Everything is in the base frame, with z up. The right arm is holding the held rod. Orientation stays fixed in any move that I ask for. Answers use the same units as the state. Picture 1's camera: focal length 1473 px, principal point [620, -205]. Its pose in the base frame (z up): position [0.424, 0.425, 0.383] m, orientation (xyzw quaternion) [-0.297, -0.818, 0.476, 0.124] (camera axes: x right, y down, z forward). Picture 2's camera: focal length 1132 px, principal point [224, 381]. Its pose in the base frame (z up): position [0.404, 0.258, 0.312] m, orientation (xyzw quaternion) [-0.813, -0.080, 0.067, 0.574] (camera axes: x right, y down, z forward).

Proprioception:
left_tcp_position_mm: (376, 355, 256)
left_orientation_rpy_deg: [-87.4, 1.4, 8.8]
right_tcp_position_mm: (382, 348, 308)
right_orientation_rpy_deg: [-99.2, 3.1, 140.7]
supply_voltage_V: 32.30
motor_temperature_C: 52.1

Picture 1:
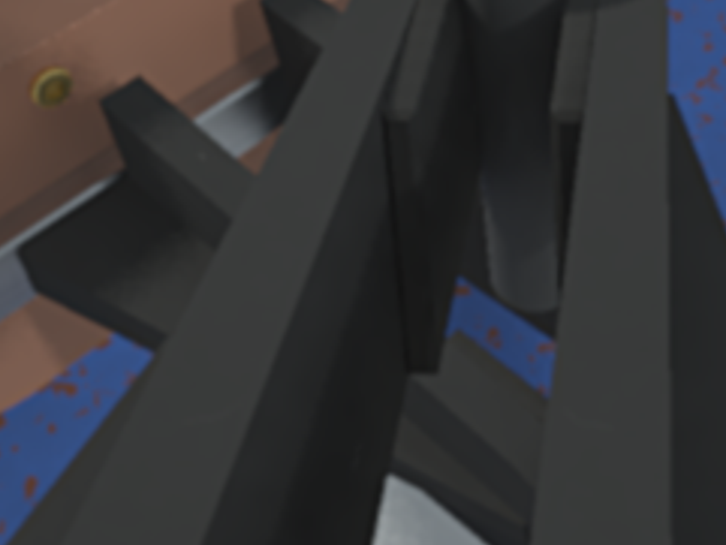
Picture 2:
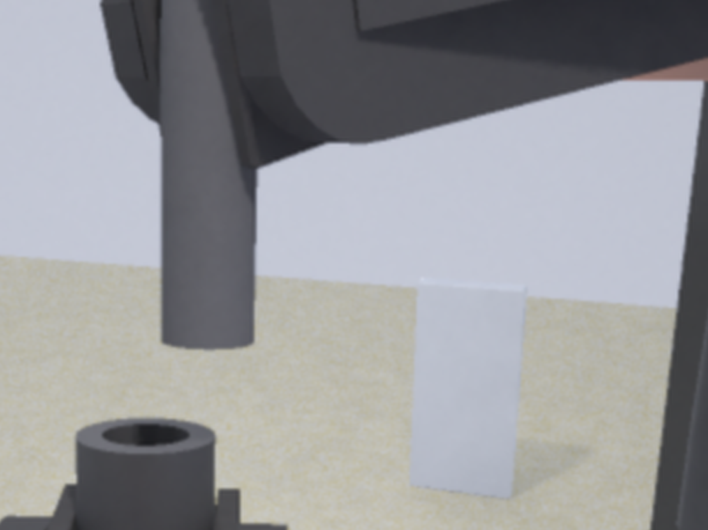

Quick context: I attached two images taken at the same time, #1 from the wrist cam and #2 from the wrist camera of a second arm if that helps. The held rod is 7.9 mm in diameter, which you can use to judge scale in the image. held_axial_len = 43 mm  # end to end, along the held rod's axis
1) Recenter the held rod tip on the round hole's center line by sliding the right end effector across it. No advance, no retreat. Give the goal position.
(375, 353, 307)
